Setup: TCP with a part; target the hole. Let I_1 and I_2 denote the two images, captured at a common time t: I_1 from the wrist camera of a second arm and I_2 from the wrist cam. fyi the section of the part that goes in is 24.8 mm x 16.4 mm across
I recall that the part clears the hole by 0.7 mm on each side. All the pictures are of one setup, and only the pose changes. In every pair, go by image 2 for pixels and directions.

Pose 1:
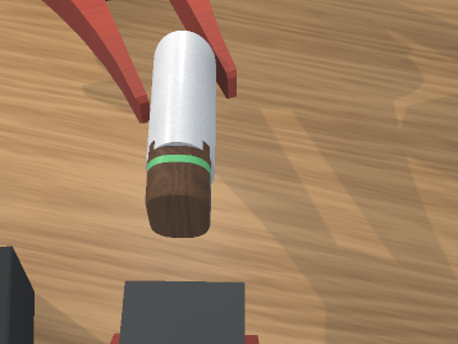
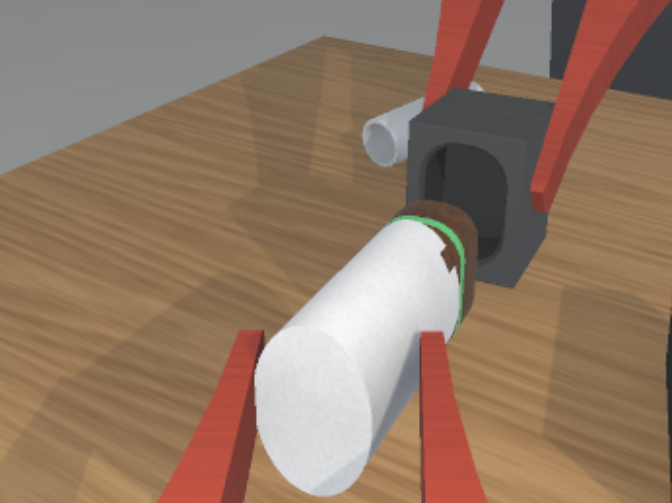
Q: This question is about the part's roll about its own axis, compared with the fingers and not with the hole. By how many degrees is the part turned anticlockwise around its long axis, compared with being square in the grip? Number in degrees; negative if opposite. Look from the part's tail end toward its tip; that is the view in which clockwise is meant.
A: -1

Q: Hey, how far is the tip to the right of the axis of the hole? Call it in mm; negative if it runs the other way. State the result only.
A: 4

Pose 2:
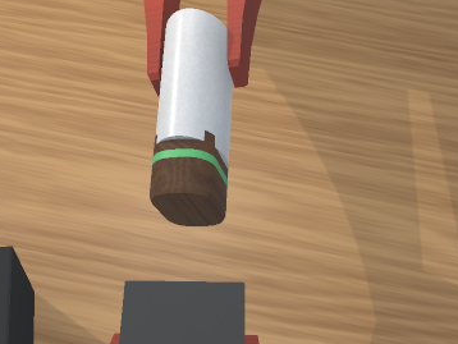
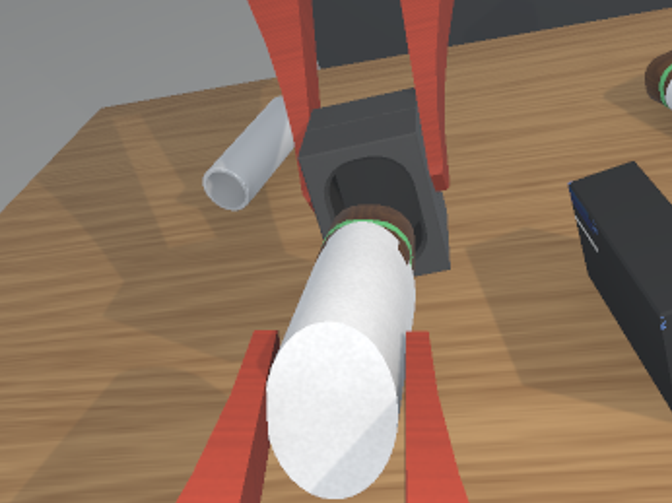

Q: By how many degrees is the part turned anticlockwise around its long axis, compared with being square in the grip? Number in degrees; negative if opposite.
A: 0

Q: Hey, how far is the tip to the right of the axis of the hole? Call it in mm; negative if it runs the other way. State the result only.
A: 0

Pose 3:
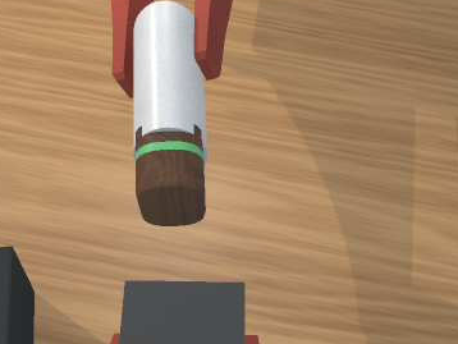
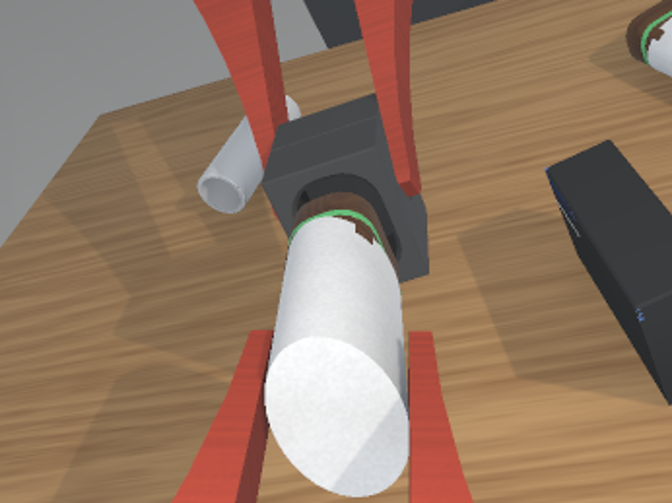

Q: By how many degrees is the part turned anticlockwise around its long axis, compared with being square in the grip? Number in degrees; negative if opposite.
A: 21

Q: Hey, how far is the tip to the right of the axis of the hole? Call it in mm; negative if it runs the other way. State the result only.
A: 0

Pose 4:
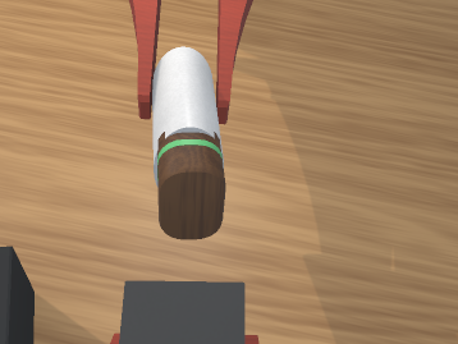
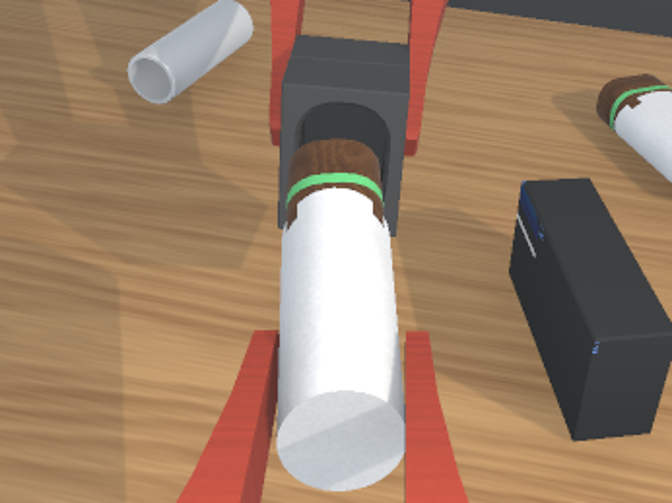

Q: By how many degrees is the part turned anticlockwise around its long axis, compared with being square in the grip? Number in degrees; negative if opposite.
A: -1
